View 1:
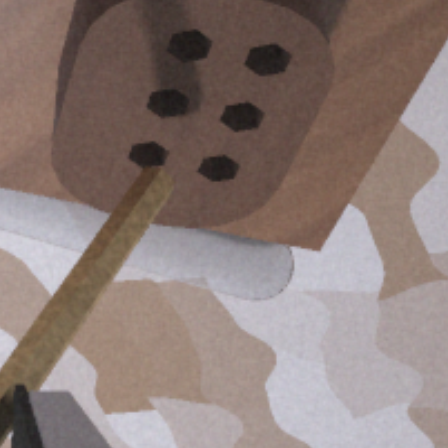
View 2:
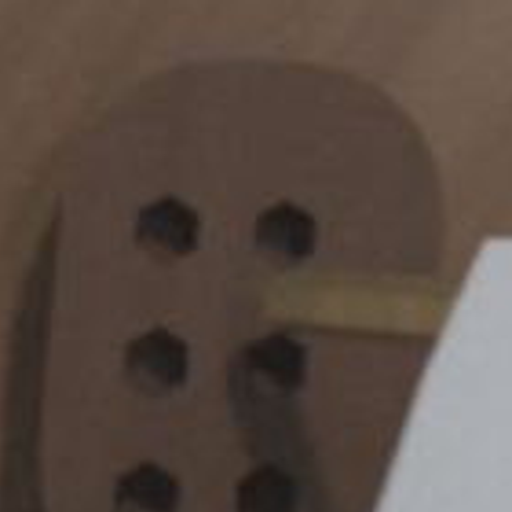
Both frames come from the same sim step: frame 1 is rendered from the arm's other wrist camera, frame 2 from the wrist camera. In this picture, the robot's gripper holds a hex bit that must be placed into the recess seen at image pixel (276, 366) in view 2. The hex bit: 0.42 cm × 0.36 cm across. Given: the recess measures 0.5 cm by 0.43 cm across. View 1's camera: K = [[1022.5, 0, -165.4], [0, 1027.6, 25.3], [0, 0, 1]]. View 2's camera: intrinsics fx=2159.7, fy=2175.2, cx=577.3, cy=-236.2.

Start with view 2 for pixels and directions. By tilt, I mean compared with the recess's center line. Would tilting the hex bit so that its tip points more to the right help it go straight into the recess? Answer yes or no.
yes
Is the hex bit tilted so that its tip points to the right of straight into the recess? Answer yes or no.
no
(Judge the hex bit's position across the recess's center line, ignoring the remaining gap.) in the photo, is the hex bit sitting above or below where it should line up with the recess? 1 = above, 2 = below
1
